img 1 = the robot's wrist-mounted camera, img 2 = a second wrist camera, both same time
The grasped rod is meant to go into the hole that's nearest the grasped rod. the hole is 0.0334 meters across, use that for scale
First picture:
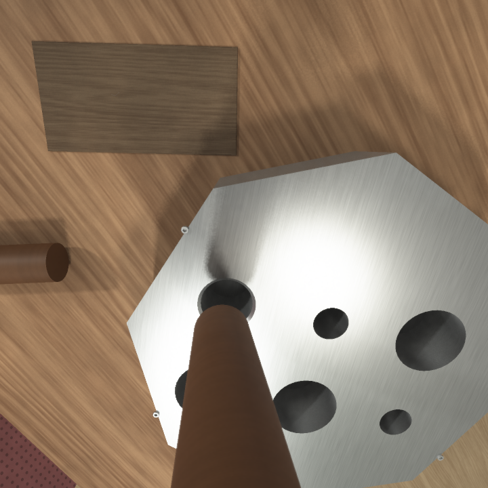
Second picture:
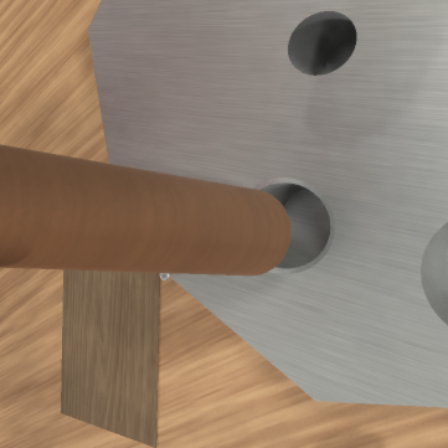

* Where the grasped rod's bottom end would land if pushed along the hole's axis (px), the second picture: (281, 229)
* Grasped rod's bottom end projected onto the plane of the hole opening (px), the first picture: (224, 305)

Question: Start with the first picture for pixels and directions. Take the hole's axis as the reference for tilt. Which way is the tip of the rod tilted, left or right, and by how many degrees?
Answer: Left, 4 degrees

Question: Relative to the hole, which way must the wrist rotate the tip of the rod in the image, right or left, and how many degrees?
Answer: Right, 4 degrees
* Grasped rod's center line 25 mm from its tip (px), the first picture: (223, 352)
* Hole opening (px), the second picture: (281, 225)
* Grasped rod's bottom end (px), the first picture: (221, 331)
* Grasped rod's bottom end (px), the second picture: (248, 232)
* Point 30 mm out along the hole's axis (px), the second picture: (248, 228)
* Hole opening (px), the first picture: (226, 305)

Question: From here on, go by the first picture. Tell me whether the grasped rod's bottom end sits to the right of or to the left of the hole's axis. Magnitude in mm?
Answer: 1.4 mm left

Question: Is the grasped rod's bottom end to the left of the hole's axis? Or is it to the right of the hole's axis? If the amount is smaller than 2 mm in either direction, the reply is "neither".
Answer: neither

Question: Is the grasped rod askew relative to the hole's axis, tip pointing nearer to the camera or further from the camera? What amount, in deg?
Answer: 11° further

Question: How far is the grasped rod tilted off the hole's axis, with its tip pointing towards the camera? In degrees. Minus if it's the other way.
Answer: -11
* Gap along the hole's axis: 30.2 mm
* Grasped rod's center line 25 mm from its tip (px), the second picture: (203, 227)

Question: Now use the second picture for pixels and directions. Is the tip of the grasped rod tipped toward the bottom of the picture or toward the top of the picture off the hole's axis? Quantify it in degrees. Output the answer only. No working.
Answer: 6° down

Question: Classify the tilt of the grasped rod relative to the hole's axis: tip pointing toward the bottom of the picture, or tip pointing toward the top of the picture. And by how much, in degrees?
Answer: 6° down
